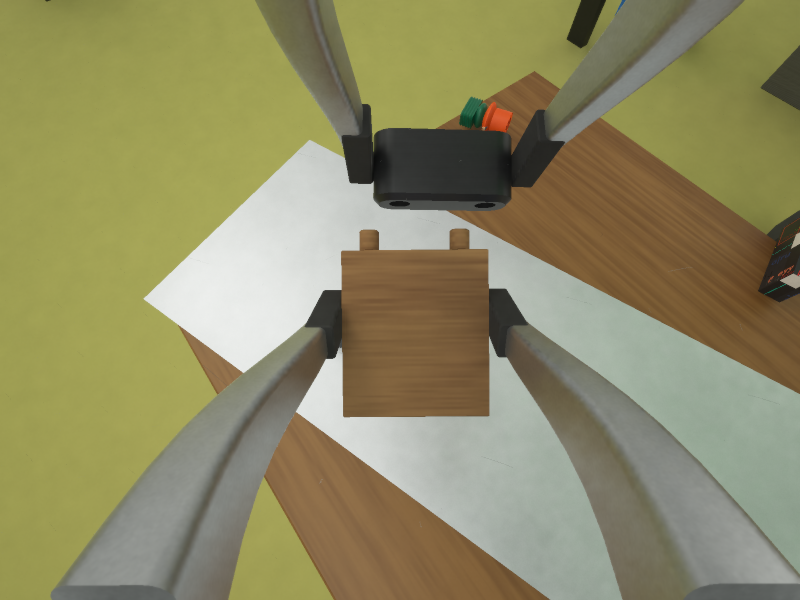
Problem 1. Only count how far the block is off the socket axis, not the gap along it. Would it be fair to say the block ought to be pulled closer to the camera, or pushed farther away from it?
pushed
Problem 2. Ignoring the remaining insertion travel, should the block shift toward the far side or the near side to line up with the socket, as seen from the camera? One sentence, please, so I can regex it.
It should shift toward the far side.
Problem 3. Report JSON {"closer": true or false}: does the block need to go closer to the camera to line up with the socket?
{"closer": false}
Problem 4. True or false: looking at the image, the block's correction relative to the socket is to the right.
True
